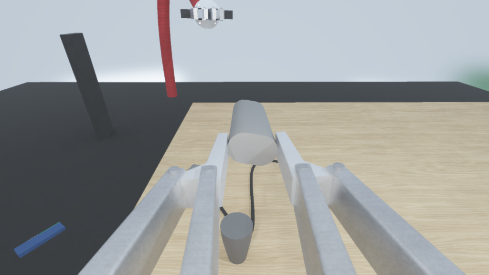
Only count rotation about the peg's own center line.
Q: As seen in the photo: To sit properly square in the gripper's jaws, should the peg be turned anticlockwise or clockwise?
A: Anticlockwise
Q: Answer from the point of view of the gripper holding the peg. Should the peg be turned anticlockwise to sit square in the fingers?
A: Yes
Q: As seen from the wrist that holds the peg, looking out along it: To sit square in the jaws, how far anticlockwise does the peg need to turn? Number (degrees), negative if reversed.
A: 11
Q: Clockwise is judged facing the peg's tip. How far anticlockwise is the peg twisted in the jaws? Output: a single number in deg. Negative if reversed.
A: 11
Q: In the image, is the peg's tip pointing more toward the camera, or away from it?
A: Away
